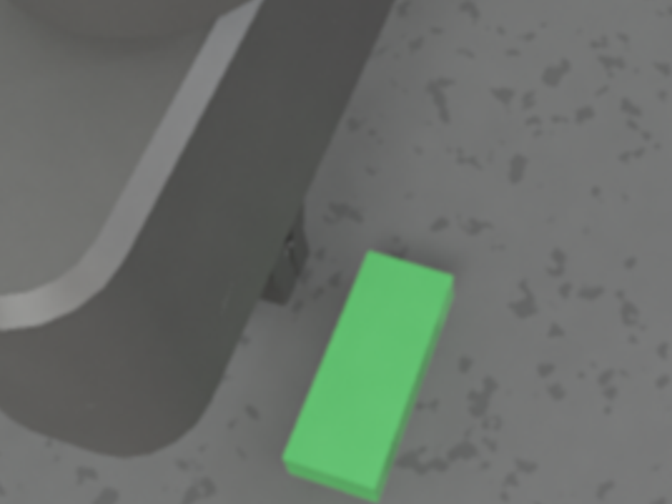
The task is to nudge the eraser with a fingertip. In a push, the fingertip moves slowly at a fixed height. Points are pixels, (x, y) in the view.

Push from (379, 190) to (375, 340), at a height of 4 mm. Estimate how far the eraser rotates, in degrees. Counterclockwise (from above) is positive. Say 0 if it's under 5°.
0
